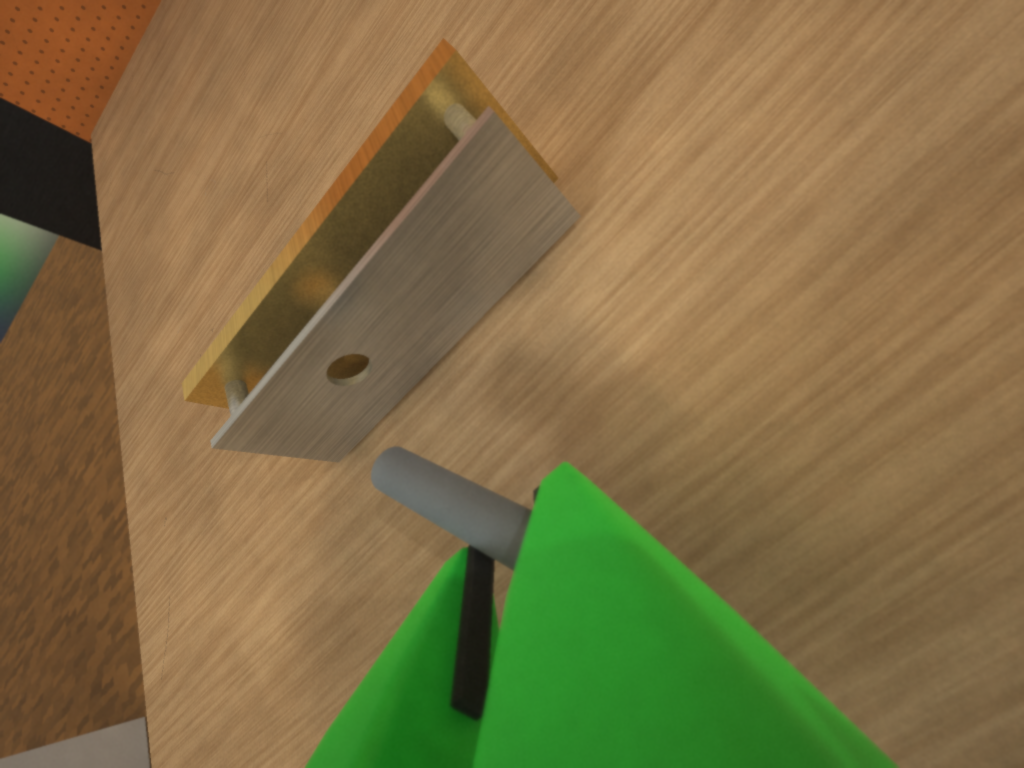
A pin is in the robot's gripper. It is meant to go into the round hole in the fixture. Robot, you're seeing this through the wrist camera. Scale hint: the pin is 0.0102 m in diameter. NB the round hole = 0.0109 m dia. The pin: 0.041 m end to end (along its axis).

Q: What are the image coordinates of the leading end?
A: [391, 469]
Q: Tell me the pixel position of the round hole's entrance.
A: [349, 370]
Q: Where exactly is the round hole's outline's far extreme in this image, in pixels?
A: [355, 383]
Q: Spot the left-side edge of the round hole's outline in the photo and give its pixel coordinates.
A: [327, 378]
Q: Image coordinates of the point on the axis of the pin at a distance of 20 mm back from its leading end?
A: [456, 503]
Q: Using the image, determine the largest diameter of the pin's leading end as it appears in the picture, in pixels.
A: 49
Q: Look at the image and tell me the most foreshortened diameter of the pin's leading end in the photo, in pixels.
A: 34
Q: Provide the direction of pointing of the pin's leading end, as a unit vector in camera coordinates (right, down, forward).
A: [-0.77, -0.24, 0.59]
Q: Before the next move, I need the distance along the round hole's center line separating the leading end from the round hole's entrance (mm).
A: 27.8
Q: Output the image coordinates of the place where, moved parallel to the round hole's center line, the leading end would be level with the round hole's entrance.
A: [353, 376]
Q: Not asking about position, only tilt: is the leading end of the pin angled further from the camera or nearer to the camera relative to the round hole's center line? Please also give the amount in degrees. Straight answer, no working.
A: 24° further
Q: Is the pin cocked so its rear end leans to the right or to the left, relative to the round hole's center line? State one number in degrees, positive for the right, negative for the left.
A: +25
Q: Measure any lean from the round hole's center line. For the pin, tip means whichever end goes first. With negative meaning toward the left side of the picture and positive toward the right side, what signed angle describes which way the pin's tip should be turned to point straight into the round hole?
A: +25°
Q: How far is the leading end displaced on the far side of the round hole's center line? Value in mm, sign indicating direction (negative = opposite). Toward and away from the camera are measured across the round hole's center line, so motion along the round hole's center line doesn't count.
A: +2.6
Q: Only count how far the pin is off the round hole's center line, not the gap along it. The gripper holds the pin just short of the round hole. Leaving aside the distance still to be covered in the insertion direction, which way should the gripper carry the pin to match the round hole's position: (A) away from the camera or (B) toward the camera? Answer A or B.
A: B
